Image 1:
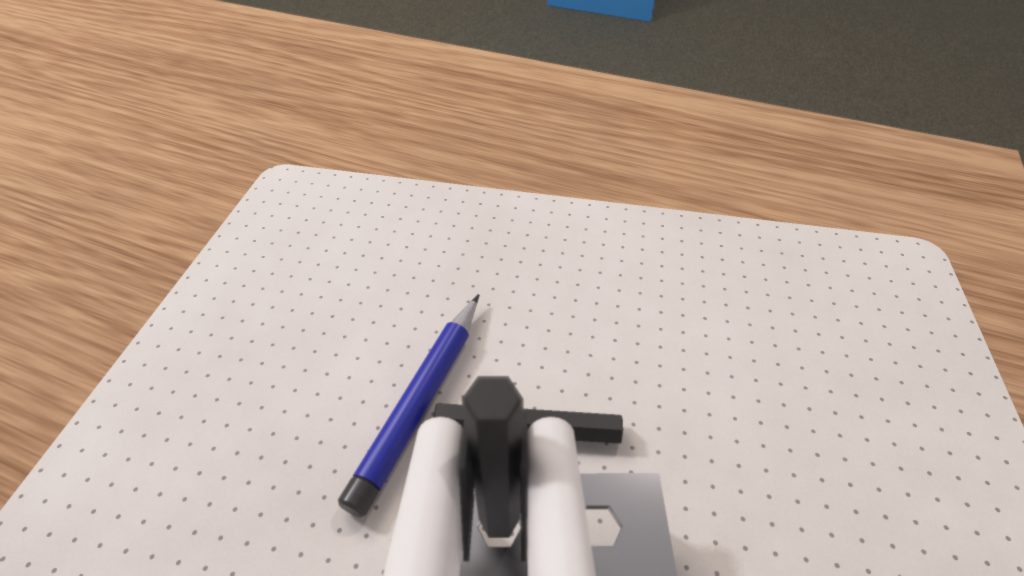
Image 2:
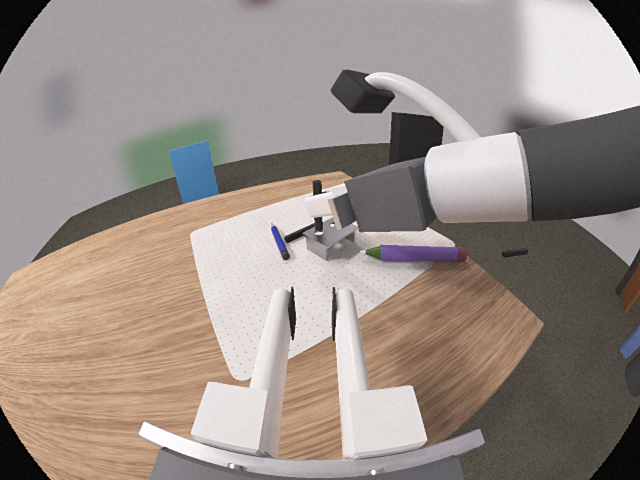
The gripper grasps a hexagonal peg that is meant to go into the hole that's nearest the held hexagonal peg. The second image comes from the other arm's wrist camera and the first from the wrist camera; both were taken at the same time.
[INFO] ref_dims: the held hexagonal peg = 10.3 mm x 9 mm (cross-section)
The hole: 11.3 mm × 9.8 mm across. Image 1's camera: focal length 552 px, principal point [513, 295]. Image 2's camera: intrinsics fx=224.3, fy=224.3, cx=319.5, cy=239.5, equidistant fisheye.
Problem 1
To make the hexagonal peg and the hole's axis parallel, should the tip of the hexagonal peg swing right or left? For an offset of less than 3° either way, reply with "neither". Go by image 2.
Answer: neither
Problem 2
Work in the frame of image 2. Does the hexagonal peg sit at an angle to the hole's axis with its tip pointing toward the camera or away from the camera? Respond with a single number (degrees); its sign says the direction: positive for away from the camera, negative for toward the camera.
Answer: -0.2
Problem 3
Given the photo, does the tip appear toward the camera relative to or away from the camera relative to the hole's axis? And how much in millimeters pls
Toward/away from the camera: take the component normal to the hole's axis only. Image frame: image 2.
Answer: 0.1 mm away
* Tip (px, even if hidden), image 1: [499, 519]
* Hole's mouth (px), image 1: [499, 525]
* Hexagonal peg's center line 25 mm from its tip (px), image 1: [497, 480]
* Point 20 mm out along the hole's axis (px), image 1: [497, 497]
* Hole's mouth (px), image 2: [318, 232]
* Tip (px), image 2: [318, 229]
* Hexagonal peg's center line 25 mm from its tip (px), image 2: [318, 210]
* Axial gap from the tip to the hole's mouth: 4.3 mm
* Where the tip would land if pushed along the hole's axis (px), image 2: [318, 232]
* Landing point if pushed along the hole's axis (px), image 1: [499, 525]
